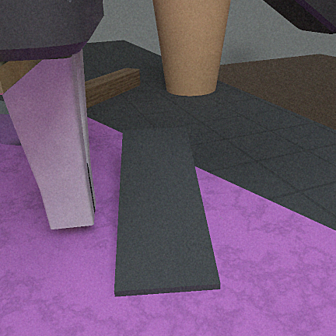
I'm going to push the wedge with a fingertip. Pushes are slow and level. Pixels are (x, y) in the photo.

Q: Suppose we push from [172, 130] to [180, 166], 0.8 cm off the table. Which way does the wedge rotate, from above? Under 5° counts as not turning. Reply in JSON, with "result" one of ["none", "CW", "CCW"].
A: {"result": "CW"}
